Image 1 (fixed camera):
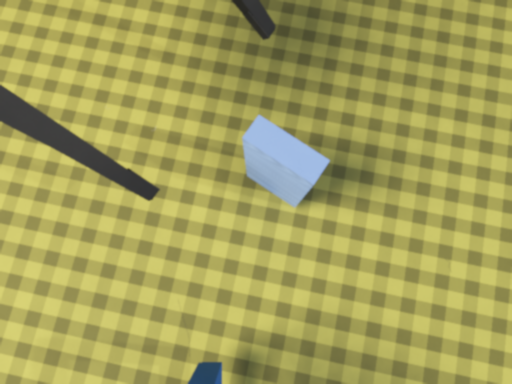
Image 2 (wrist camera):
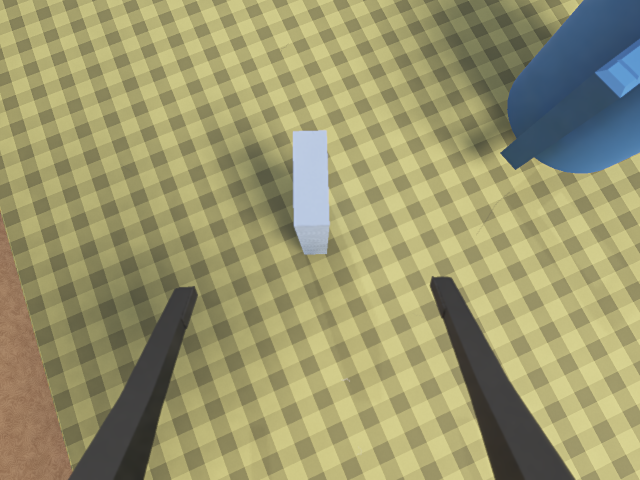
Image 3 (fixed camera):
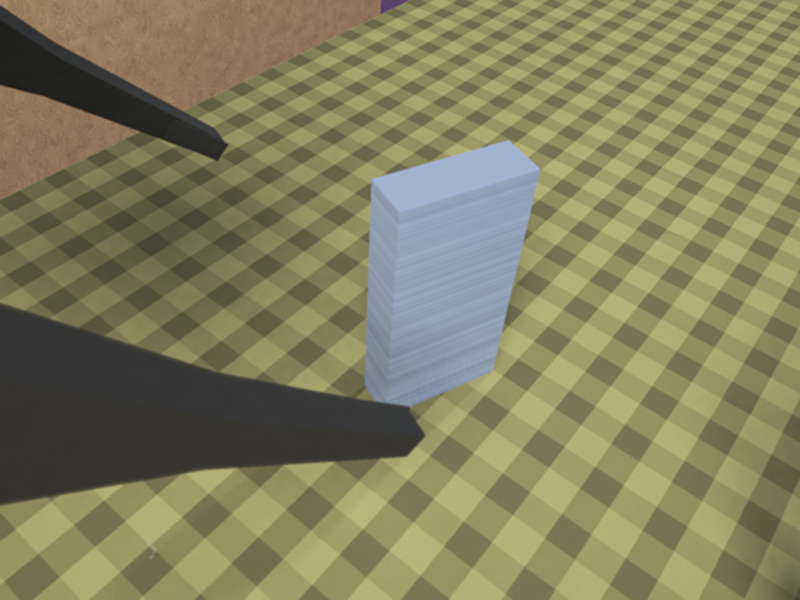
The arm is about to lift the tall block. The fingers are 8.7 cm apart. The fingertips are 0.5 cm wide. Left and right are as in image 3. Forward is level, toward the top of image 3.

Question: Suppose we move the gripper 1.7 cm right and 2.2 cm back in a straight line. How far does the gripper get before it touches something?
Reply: All the way
